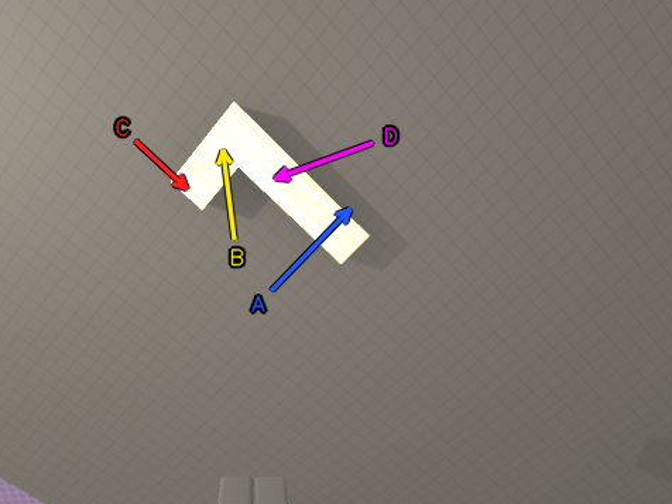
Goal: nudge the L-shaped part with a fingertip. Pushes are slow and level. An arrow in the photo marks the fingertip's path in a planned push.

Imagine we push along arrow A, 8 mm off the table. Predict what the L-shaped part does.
It slides, and turns counterclockwise by about 30° (seen from above).
